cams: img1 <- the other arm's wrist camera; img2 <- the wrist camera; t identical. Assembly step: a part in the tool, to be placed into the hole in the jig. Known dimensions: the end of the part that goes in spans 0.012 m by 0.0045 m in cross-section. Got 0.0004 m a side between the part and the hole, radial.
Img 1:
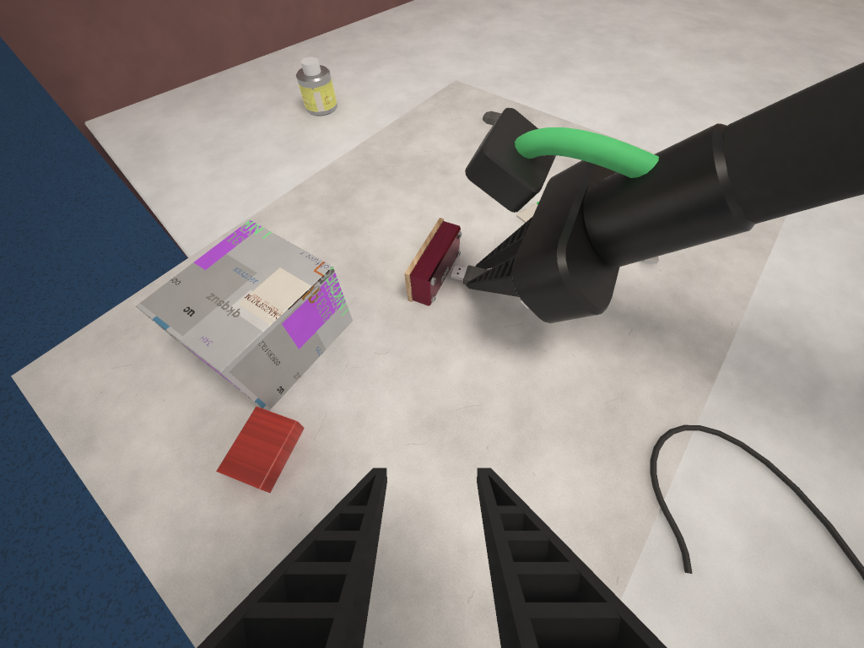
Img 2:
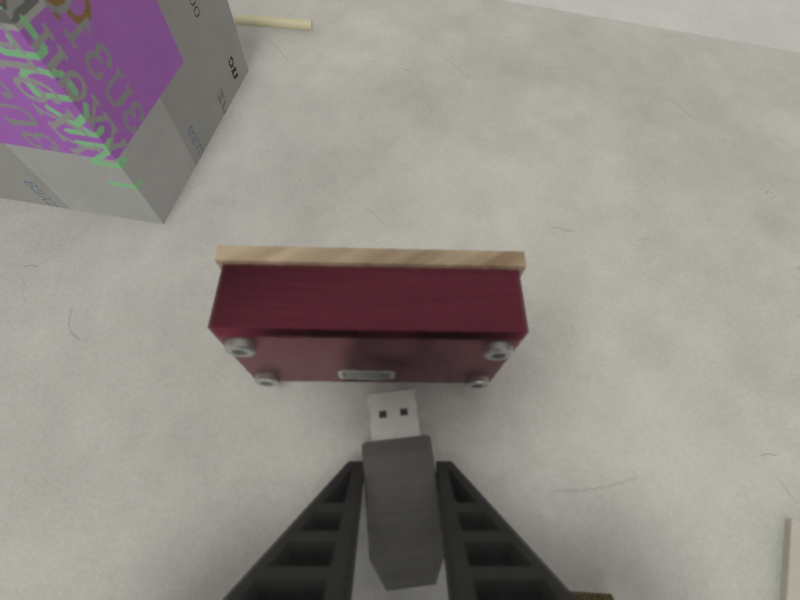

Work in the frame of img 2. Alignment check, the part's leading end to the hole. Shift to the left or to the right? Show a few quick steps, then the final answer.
Tip at x=391, y=392, hole at x=366, y=375
Gap along the axis ≈ 4.5 mm
Pushed straight in, it lands at x=391, y=376
Its miss has a component of 24.8 px to the right
Scale that way ≈ 3.78 px/mm
Offset = 24.8 / 3.78 = 6.6 mm
So: Left

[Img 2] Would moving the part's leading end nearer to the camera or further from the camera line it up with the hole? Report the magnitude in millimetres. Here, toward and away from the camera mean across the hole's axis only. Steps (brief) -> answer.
Img 2: tip at x=391, y=392, hole at x=366, y=375
Img 1: tip at x=452, y=271, hole at x=445, y=274
Let g be the gap along the axis, d the offset away from img 2's camera, and s the offset to the right in img 2
s ≈ 6.5 mm
In img 2 it looks 4.4 mm out along the axis: 0.95 g + 0.3 d - 0.01 s = 4.4
In img 1 it looks -4.8 mm across the axis (down is positive): 0.62 d - 0.78 s = -4.8
Solving: g = 4.6 mm, d = 0.4 mm
So: Nearer, 0.4 mm

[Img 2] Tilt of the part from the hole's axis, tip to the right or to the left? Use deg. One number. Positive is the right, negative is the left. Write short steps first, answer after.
Tip at x=391, y=392
30 mm back along its center line: x=404, y=522
If it were straight, that would be at x=389, y=523
The difference has a component of 14.7 px to the right
At about 4.4 px/mm, that's 14.7 / 4.4 = 3.3 mm
Its back end leans asin(3.3 / 30) = 6° that way, so its tip points to the left
So: -6

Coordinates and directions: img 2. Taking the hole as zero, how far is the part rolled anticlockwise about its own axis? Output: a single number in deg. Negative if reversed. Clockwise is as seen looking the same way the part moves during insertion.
2

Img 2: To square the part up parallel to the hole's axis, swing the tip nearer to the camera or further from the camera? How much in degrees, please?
0°

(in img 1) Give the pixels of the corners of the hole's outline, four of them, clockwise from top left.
x=447, y=267, x=447, y=271, x=442, y=281, x=442, y=277

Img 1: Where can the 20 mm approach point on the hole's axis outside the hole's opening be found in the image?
x=466, y=281

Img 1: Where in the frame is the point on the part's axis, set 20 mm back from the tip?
x=474, y=276

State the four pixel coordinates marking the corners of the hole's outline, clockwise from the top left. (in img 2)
x=341, y=371, x=391, y=372, x=390, y=378, x=343, y=377

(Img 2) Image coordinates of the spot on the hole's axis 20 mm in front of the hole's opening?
x=363, y=455

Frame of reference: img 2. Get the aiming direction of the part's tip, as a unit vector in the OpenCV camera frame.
[-0.11, -0.88, 0.45]

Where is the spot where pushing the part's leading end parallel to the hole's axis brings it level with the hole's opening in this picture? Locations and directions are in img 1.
x=447, y=269

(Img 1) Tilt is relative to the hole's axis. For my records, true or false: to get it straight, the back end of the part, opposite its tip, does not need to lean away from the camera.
True
